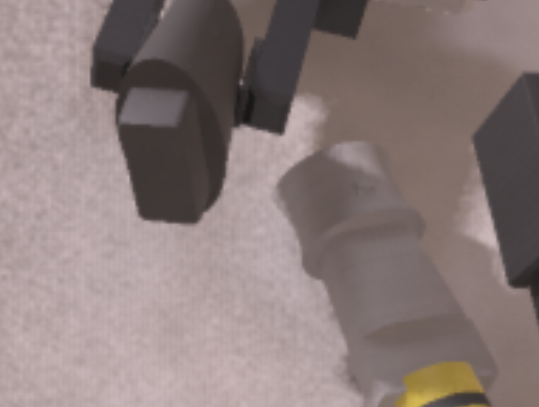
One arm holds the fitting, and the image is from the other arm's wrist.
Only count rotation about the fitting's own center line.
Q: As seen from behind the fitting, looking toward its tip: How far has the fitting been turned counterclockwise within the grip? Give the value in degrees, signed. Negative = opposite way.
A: -15
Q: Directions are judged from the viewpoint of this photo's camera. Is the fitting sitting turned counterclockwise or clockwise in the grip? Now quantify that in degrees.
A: Counterclockwise, 15 degrees
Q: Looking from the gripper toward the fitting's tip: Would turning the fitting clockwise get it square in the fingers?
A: No
